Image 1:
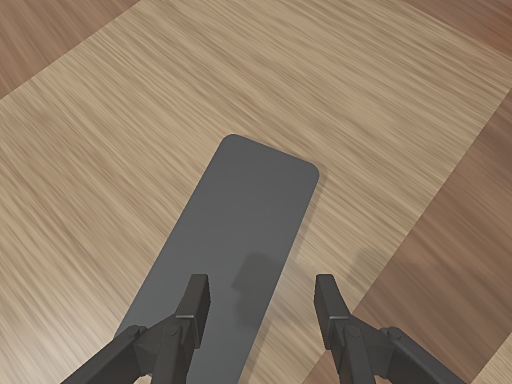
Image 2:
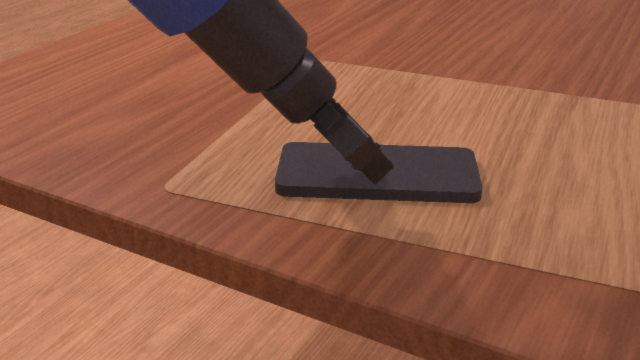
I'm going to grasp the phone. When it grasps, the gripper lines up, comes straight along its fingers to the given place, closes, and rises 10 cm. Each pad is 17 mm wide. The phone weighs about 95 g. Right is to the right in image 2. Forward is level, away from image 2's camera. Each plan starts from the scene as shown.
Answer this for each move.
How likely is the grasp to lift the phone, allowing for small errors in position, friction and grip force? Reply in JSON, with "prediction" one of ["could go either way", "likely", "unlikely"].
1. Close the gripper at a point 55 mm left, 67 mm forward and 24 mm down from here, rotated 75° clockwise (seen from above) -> {"prediction": "unlikely"}
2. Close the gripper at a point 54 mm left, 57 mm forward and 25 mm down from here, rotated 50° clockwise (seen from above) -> {"prediction": "unlikely"}
